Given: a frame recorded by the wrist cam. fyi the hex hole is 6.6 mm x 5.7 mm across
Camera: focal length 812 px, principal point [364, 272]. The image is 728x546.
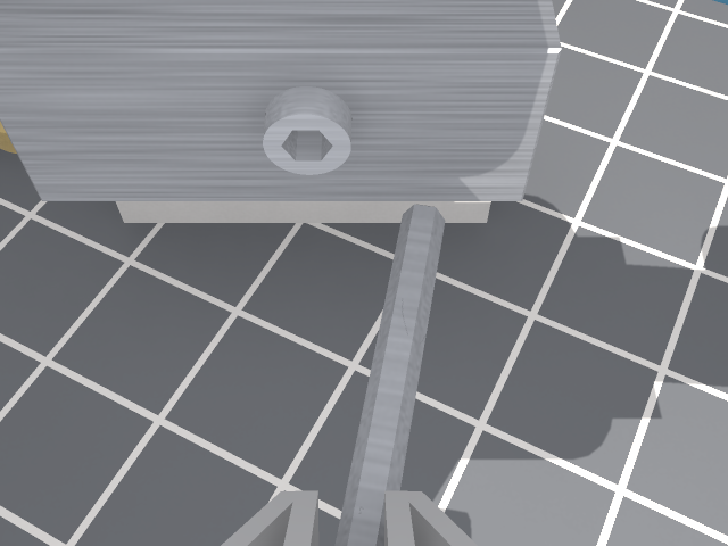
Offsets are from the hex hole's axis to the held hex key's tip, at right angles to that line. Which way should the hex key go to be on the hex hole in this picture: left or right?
left

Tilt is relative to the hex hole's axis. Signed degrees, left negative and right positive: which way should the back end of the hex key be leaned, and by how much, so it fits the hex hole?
+10.7°

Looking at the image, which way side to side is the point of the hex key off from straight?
Right

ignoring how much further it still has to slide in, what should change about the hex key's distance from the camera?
make it closer

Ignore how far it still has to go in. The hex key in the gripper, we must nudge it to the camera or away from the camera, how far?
To the camera, 12.4 mm.

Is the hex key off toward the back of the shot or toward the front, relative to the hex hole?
Toward the back
